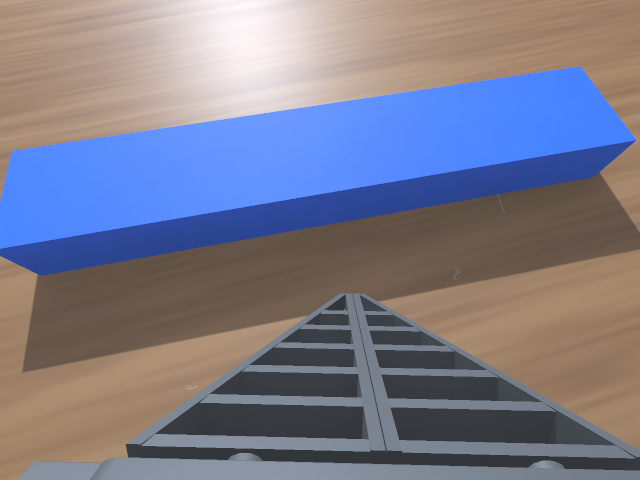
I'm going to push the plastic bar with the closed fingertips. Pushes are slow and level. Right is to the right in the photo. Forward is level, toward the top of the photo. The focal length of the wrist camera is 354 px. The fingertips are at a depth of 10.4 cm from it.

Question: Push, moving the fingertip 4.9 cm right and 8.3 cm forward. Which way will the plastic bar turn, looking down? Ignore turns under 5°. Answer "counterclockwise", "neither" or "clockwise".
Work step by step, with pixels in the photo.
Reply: The push goes from (351, 300) to (468, 96).
In the photo, it goes mostly up.
The center of mass is at (325, 165).
The push's line passes right of the center of mass.
Pushing up, right of the center of mass, turns it counterclockwise.
Answer: counterclockwise
